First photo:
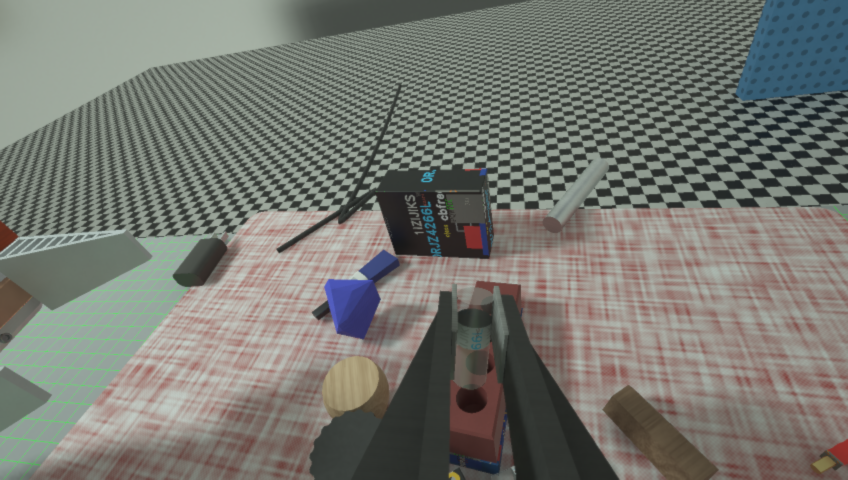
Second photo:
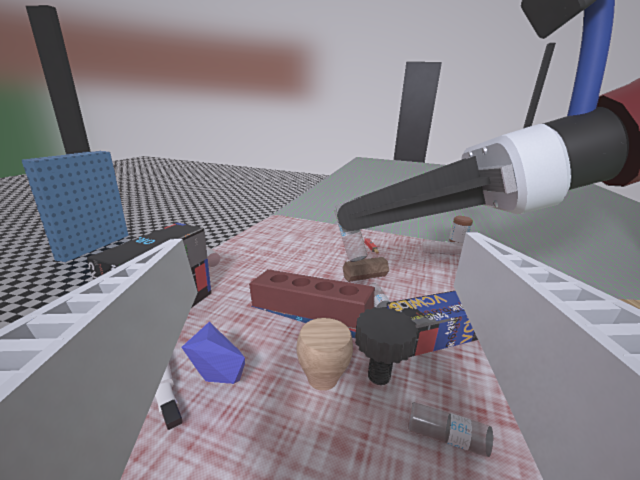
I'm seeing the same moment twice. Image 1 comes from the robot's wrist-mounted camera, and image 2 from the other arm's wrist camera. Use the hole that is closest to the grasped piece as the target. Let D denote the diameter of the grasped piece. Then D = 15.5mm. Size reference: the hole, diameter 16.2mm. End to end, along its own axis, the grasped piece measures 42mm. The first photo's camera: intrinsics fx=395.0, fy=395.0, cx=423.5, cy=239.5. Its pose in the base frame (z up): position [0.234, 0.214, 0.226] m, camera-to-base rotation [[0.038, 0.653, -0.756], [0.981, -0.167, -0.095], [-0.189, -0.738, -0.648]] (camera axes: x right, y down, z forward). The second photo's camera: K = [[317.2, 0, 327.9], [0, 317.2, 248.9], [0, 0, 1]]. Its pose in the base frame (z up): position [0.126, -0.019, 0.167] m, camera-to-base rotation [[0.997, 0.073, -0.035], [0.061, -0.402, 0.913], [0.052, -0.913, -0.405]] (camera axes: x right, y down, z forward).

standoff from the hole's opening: 27.8 mm
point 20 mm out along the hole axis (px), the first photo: [467, 374]
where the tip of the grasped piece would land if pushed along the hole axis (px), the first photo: [474, 412]
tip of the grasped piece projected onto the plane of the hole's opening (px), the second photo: [358, 290]
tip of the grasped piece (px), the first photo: [468, 378]
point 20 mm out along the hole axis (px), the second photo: [348, 268]
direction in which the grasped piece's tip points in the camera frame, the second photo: [0.29, 0.94, 0.16]
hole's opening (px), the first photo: [471, 398]
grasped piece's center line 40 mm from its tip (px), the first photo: [475, 300]
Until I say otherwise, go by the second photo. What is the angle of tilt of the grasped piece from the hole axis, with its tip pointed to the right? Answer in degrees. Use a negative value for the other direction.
16
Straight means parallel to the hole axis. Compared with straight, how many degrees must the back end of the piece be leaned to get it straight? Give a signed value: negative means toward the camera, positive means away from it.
-11°
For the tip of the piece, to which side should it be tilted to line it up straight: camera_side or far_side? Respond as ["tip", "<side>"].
["tip", "far_side"]
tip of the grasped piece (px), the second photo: [358, 258]
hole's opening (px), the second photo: [348, 290]
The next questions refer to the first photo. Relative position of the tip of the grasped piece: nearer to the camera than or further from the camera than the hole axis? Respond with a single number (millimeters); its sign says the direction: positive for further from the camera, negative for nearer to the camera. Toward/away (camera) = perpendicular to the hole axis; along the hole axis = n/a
-7.6
